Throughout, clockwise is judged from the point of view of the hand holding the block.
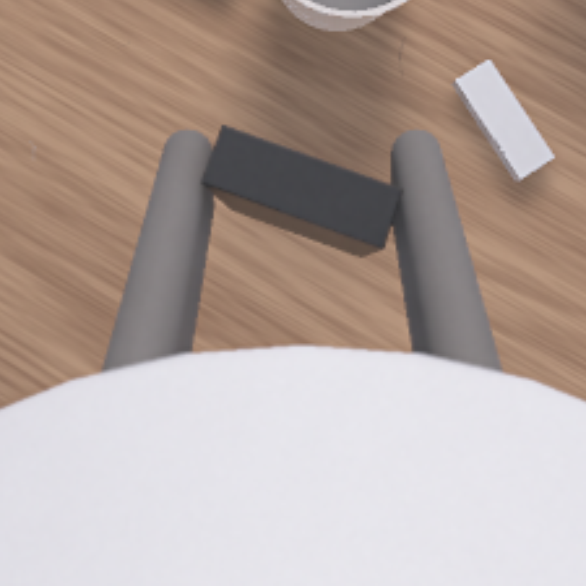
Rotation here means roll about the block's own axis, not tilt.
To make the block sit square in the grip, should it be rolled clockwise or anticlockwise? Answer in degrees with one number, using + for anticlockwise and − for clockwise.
+20
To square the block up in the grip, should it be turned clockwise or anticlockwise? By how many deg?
anticlockwise, 20°
